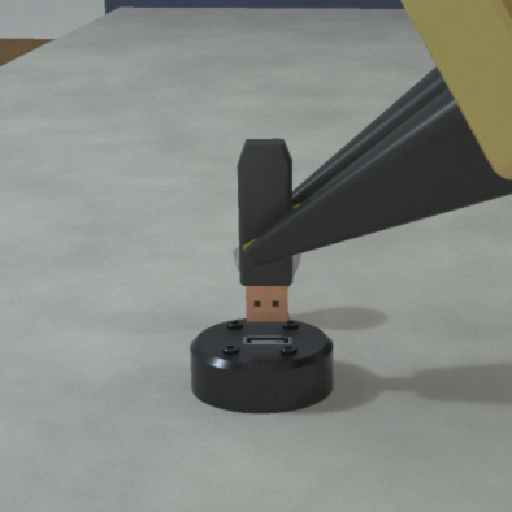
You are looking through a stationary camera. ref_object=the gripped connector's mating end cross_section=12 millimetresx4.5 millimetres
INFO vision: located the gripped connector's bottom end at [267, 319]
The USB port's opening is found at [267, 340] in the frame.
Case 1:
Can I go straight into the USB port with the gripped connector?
Yes. It's lined up and straight, so push it straight in.
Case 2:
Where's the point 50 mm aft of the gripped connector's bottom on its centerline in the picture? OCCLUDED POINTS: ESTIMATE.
[264, 153]
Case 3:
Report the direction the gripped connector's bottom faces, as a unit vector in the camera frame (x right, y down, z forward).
[0.04, 0.94, 0.33]
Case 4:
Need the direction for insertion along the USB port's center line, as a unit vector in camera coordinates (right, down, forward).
[0.04, 0.94, 0.33]
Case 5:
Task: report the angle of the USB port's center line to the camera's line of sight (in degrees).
69°
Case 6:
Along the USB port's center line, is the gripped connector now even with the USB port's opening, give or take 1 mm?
no
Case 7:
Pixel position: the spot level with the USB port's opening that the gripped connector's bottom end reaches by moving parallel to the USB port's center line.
[267, 340]
